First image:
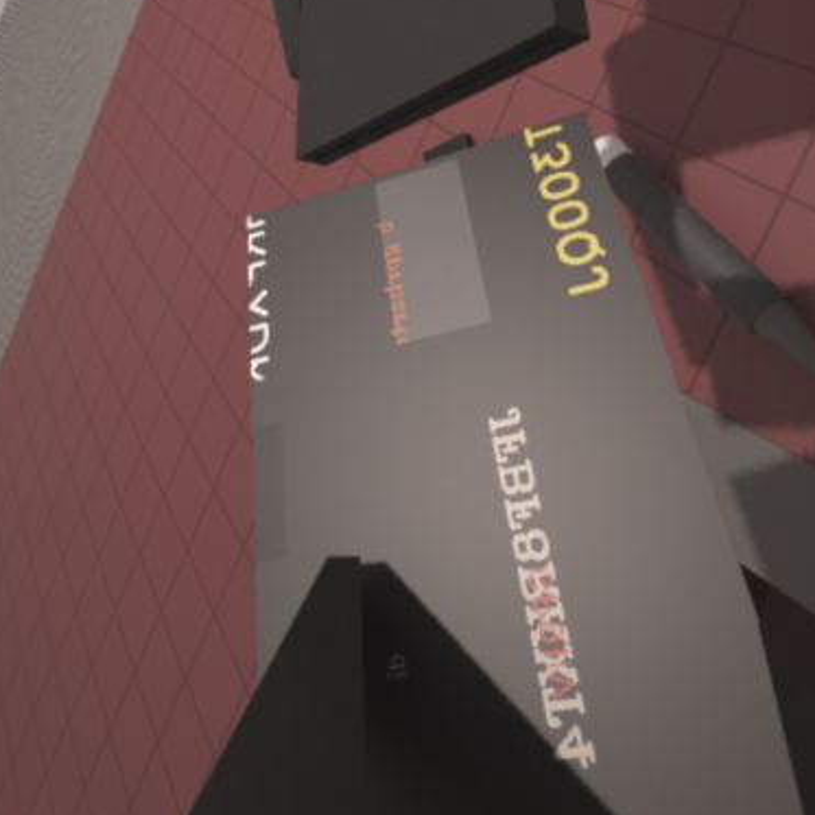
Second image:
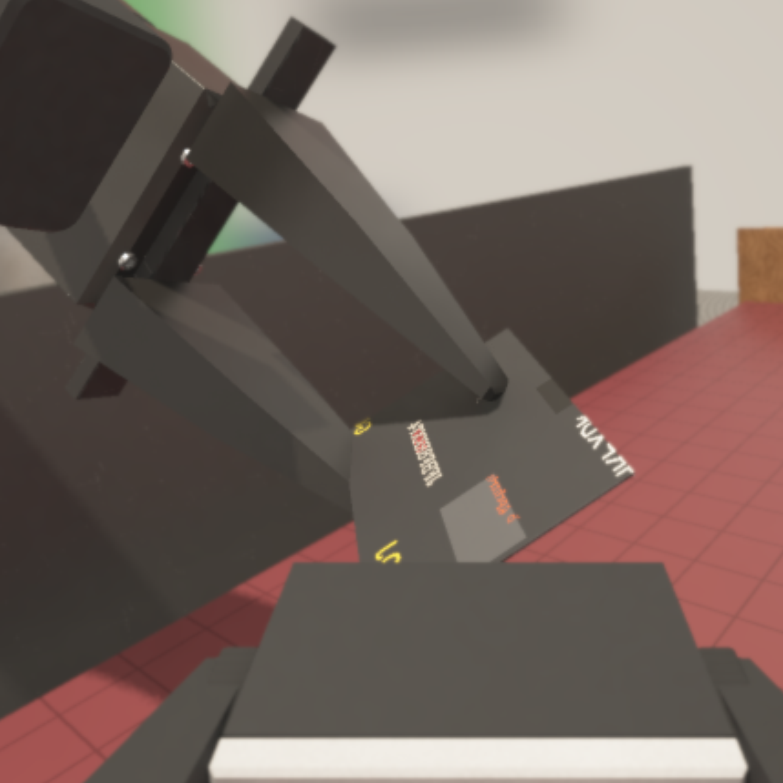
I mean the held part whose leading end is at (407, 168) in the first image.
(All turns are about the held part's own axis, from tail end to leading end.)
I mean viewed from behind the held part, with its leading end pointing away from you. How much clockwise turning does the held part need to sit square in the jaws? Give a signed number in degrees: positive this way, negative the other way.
+24.8
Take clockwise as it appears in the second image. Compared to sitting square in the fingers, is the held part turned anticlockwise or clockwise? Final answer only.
clockwise
